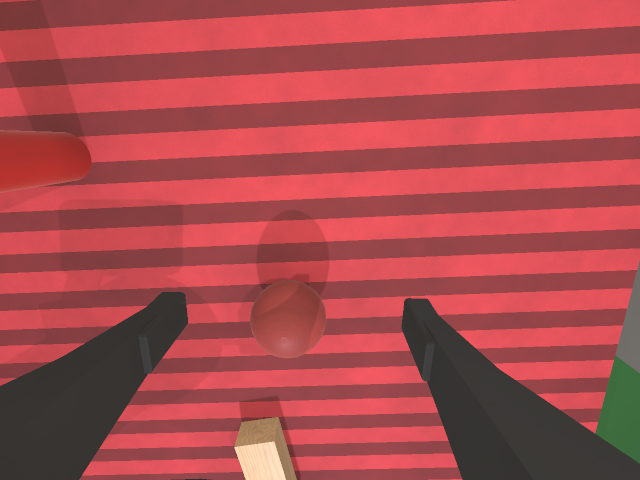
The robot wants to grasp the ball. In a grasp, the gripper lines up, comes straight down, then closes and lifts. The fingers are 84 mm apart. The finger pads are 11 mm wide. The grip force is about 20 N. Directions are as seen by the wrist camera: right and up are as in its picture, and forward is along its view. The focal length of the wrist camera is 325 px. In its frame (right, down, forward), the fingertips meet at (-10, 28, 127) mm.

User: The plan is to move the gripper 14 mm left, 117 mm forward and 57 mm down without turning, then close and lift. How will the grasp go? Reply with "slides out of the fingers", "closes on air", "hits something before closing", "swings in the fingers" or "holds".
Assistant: slides out of the fingers

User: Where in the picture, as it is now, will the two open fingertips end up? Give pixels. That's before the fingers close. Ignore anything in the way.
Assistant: (231, 352) and (343, 355)

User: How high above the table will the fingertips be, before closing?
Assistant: 34 mm

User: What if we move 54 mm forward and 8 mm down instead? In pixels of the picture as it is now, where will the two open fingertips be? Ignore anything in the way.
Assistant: (227, 301) and (377, 305)

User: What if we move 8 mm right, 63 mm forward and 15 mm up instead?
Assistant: (244, 260) and (388, 263)

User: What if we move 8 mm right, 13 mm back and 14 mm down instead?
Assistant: (196, 356) and (435, 362)

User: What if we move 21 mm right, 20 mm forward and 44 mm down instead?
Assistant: (251, 397) and (437, 402)

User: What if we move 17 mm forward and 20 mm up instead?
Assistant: (203, 254) and (392, 259)

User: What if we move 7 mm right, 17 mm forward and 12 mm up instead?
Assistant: (218, 272) and (408, 277)

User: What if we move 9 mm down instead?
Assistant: (187, 331) and (402, 336)

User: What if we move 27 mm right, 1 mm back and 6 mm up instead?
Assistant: (256, 293) and (474, 298)
